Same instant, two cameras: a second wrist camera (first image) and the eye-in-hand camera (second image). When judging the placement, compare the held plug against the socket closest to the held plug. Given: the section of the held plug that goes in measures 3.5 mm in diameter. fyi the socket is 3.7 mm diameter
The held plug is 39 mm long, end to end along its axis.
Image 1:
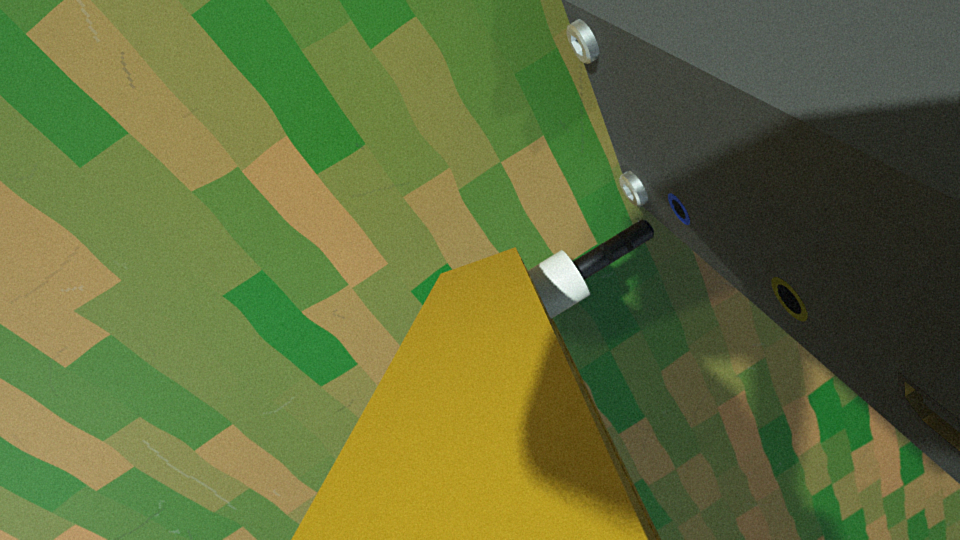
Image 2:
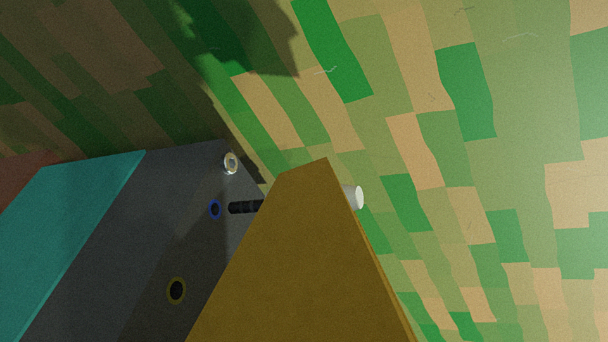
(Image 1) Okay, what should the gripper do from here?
It's lined up and straight, so guide it straight in.
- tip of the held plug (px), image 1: (649, 226)
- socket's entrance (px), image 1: (679, 209)
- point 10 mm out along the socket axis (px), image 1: (625, 241)
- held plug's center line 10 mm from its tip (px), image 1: (596, 259)
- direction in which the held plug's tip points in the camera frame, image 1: [0.85, -0.52, 0.01]
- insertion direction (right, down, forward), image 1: [0.85, -0.52, 0.01]
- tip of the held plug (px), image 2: (230, 208)
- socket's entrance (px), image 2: (214, 209)
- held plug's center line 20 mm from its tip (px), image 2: (292, 202)
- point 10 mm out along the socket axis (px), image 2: (243, 207)
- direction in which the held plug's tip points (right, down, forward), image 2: [-0.88, 0.11, 0.46]
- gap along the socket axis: 5.5 mm
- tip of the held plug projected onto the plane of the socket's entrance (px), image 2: (214, 209)
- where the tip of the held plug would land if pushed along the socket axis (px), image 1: (679, 209)
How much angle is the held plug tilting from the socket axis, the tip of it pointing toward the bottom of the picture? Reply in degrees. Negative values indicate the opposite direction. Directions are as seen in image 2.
0.4
